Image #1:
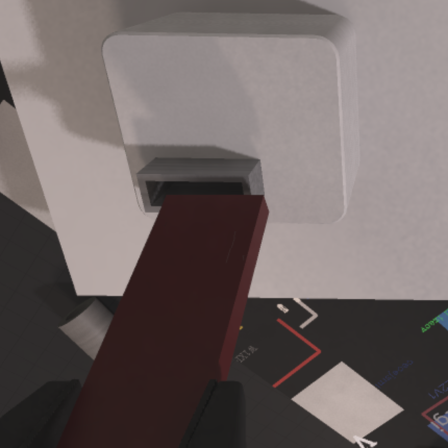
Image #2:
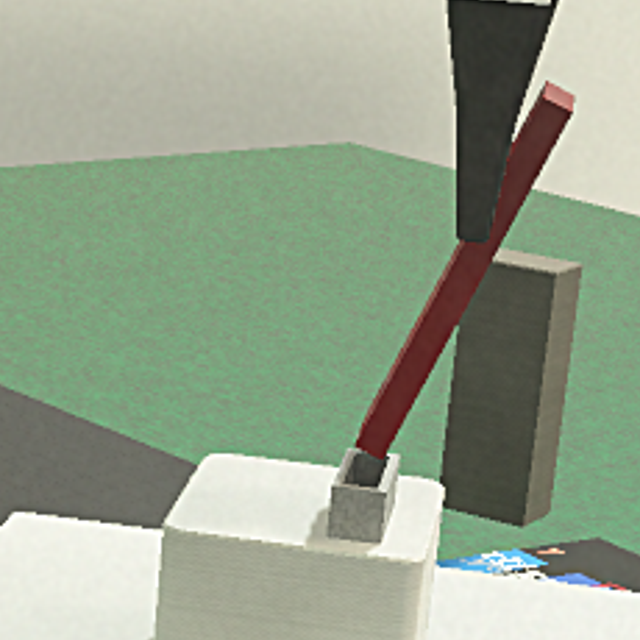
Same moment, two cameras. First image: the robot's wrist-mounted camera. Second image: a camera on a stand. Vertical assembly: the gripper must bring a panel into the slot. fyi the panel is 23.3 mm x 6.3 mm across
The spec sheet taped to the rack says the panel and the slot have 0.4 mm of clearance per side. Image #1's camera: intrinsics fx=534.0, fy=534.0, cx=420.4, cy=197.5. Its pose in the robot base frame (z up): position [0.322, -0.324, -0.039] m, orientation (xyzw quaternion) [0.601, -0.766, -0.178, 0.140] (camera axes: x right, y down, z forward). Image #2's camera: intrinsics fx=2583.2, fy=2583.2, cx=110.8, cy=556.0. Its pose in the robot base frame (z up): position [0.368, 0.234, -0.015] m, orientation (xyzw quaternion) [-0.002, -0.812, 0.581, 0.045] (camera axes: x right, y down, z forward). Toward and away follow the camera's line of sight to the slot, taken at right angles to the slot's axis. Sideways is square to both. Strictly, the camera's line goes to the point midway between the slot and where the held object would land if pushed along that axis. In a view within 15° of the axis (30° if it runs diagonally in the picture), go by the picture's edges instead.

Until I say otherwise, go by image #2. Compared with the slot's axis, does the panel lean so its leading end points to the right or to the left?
Left
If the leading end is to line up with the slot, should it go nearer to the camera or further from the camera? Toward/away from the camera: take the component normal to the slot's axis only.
Nearer
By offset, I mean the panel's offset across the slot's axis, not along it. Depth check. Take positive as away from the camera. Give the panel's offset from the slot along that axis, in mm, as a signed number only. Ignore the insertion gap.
+7.3
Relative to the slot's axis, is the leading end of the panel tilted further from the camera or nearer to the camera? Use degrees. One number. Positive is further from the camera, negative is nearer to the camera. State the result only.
1
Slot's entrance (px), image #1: (195, 194)
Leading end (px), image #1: (219, 202)
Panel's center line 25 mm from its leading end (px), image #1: (189, 290)
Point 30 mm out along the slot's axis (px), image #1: (139, 259)
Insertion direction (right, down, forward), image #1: [0.00, -0.44, 0.90]
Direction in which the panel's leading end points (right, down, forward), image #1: [0.00, -0.74, 0.67]
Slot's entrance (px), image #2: (366, 469)
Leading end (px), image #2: (373, 438)
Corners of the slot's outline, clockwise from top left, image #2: (355, 451), (390, 456), (378, 488), (342, 484)
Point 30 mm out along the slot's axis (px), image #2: (382, 323)
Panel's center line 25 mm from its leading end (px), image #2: (431, 331)
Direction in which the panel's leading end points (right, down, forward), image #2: [-0.43, 0.83, 0.35]
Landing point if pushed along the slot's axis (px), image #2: (370, 460)
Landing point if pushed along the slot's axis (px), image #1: (225, 194)
